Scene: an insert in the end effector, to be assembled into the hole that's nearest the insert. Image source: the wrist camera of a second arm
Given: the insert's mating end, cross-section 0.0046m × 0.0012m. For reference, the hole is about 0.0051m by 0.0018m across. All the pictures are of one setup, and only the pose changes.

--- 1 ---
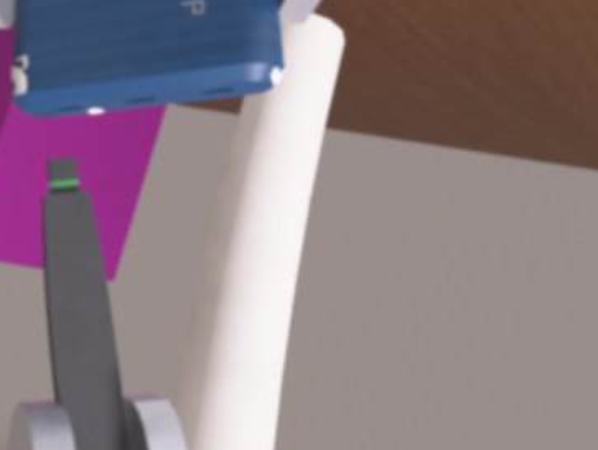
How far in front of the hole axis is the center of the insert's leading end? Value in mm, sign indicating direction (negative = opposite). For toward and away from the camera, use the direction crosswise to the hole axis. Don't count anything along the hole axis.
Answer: 1
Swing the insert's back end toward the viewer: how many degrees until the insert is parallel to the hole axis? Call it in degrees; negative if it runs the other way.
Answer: -3
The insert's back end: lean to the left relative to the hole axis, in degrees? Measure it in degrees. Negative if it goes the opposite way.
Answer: -7
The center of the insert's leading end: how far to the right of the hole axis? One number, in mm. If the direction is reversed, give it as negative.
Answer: -1

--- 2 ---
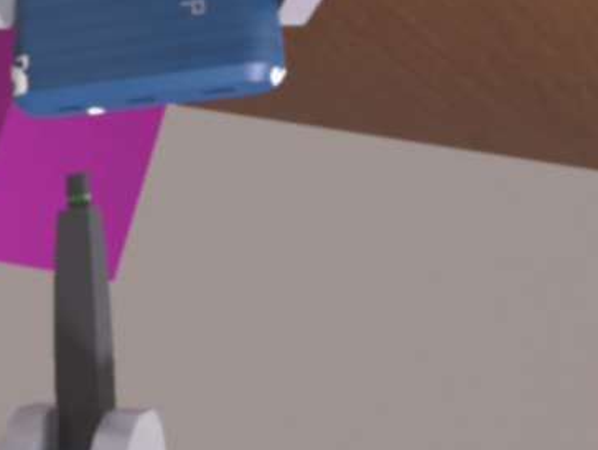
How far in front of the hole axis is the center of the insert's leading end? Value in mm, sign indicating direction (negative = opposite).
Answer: -3
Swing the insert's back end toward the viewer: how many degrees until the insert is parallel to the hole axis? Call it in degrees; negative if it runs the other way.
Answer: 2
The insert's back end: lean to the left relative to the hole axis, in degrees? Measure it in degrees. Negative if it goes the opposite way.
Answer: -2
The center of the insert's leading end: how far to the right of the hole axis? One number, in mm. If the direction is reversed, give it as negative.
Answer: 2

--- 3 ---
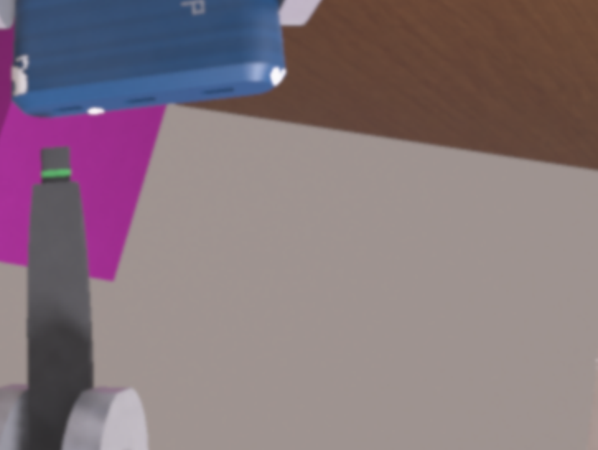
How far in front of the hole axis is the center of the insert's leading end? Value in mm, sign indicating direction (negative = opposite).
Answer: 1
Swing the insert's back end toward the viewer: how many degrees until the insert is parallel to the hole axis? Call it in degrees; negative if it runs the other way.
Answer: 2
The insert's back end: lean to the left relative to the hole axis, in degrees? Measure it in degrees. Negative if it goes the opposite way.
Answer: -2
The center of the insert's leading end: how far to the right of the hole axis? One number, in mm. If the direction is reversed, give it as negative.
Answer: -2

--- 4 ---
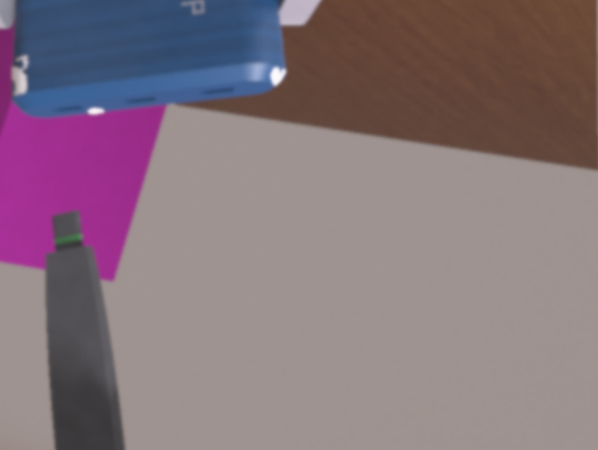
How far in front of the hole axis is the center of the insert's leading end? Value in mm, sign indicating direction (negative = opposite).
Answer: -1
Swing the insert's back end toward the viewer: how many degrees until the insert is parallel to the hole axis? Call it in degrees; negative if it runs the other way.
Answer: -3
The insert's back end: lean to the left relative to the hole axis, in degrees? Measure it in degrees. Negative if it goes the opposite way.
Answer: -7
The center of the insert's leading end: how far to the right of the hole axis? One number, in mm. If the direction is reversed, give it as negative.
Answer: 0

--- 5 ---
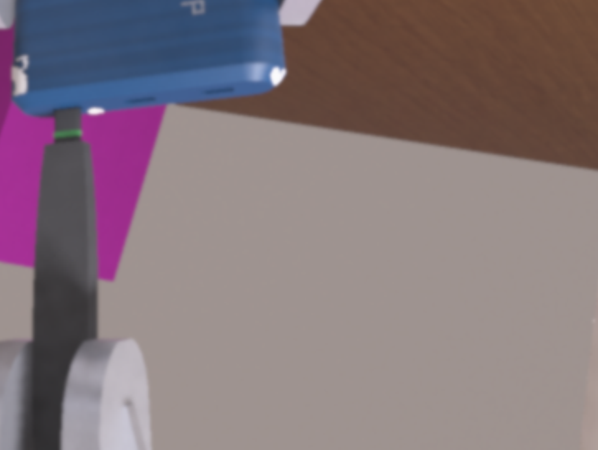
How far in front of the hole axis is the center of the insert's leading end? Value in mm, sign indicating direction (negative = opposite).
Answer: 0
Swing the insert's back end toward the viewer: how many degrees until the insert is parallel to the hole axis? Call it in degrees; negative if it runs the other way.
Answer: 0
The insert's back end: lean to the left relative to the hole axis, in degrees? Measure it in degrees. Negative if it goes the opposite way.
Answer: 0
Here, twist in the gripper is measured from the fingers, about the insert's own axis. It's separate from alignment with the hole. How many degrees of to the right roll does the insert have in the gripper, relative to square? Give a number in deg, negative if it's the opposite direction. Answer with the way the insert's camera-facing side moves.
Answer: 0
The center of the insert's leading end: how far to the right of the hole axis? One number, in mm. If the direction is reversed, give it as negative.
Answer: 0

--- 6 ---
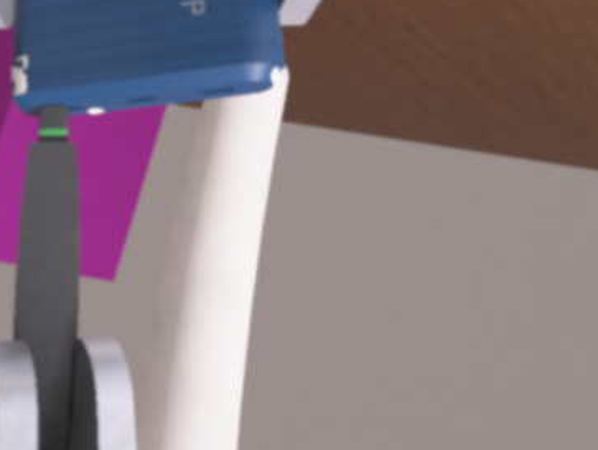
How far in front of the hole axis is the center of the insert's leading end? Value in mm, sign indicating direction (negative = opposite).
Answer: 2
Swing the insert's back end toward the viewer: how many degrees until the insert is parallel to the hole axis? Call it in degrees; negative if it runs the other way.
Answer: 6
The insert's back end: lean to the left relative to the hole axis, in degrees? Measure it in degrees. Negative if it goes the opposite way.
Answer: 1
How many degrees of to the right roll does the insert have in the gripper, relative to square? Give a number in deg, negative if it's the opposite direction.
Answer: -32
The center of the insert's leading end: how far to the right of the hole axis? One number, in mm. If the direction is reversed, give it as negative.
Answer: -2
